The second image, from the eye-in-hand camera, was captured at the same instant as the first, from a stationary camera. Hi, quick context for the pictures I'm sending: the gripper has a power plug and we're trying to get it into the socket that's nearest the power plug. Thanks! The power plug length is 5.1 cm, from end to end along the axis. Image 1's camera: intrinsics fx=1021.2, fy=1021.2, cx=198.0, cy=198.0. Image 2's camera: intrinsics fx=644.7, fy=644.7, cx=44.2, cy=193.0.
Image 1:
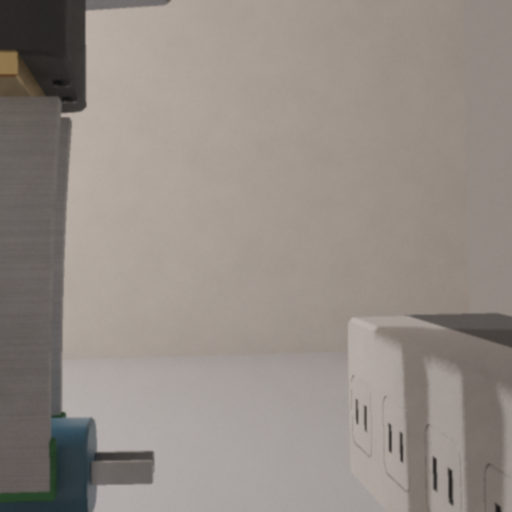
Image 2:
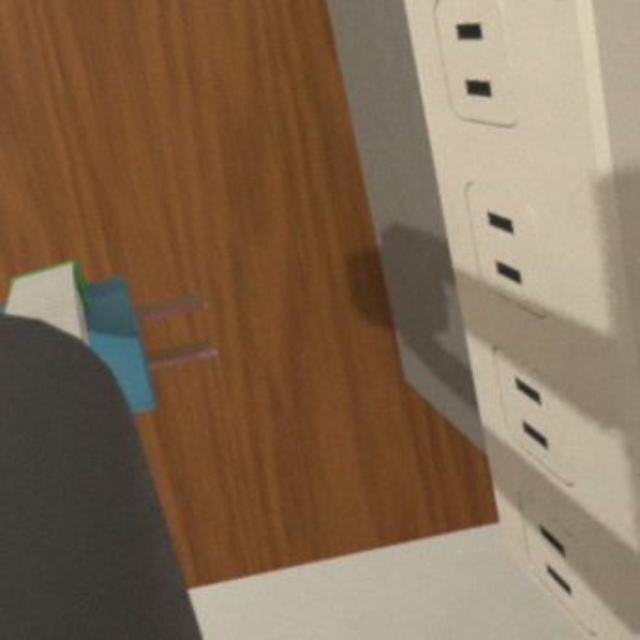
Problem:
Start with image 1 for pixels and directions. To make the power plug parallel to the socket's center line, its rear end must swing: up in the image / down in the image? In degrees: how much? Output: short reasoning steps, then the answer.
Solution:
Tip at (153,466)
20 mm back along its center line: (83,468)
If it were straight, that would be at (83,469)
The difference has a component of 0.8 px up in the image
At about 3.64 px/mm, that's 0.8 / 3.64 = 0.2 mm
Its rear end leans asin(0.2 / 20) = 1° that way, so its tip points down in the image
=> down, 1 deg
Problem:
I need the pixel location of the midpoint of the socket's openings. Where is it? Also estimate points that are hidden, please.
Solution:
(395,442)
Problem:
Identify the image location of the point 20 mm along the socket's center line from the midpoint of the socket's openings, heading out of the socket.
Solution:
(327,444)
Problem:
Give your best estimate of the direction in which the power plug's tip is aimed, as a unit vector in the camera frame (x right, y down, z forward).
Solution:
[1.00, -0.02, 0.01]
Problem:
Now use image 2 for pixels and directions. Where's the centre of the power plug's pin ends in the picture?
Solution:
(208,323)
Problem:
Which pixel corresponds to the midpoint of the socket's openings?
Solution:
(504,247)
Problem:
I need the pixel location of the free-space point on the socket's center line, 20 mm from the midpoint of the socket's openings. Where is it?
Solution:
(419,271)
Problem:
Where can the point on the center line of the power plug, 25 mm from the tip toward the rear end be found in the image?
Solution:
(110,346)
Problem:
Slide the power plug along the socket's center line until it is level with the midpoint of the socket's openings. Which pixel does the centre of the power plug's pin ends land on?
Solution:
(490,243)
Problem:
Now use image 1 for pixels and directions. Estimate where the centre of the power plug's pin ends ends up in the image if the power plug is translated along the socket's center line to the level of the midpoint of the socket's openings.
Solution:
(396,459)
